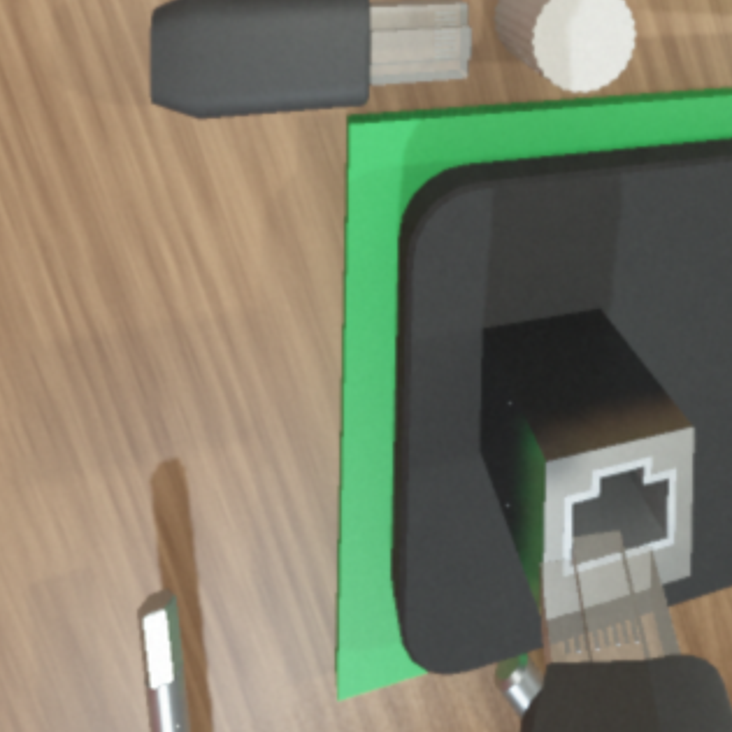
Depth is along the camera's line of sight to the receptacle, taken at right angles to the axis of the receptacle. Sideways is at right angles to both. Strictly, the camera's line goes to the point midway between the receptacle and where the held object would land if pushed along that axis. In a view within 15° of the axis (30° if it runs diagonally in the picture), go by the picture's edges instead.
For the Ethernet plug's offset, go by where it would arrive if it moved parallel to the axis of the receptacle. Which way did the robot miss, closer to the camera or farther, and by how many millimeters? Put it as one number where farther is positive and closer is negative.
-5 mm

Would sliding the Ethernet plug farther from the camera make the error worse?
No

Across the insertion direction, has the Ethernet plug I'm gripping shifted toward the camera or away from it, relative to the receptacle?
It has shifted toward the camera.

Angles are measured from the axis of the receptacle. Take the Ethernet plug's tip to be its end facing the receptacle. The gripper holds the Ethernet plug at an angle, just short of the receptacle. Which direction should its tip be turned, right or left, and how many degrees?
Left, 11 degrees

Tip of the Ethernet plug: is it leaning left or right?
Right.

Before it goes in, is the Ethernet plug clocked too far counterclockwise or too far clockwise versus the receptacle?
counterclockwise

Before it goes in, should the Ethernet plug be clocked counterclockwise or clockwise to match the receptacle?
clockwise

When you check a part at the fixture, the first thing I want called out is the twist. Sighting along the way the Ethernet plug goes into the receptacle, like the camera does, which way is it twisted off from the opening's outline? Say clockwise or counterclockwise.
counterclockwise

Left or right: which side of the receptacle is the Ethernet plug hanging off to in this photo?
left

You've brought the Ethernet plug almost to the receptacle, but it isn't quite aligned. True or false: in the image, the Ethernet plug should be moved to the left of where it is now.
False
